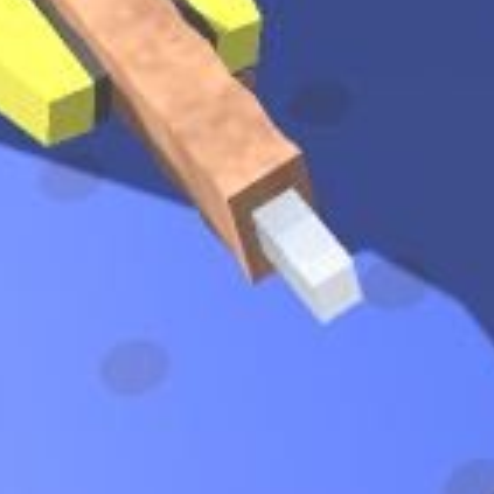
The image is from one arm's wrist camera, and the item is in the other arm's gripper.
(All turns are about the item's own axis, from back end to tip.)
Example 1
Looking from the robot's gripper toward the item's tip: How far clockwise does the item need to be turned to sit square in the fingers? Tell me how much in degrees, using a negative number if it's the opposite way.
-15
